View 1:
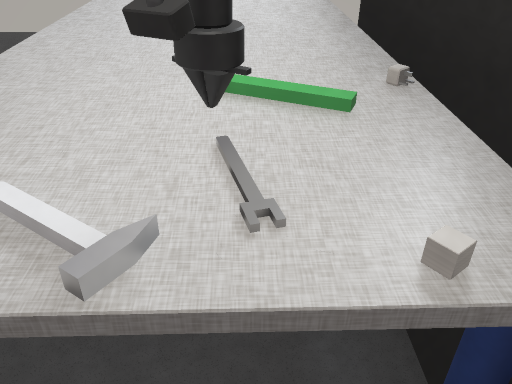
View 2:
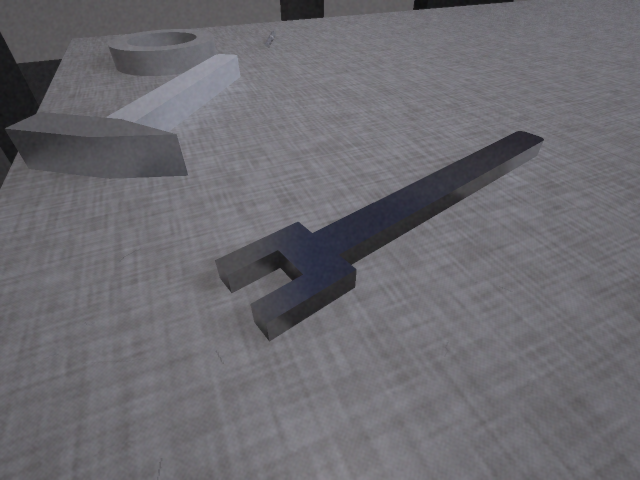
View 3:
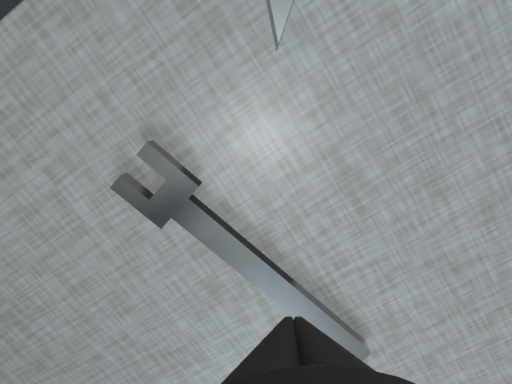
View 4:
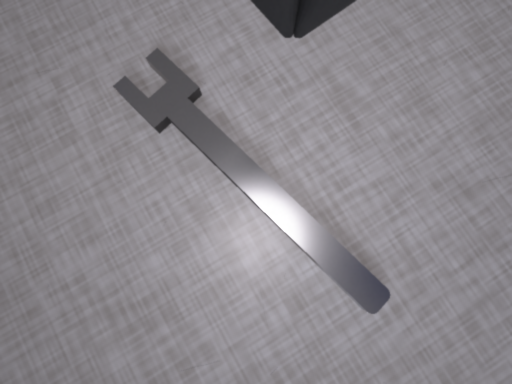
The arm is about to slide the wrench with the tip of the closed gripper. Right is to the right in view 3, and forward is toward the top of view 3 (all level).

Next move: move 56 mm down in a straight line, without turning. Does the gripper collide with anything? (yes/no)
no
